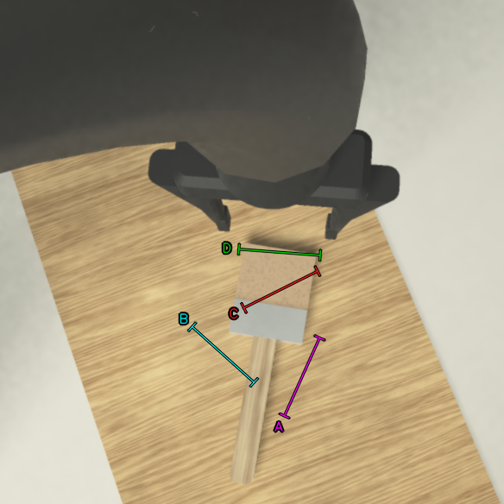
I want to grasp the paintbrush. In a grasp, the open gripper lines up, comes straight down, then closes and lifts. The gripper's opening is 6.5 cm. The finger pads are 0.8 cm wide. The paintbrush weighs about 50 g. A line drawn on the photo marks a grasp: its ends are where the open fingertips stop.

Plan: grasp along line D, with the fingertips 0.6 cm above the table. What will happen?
It's held firmly, and lifts cleanly.
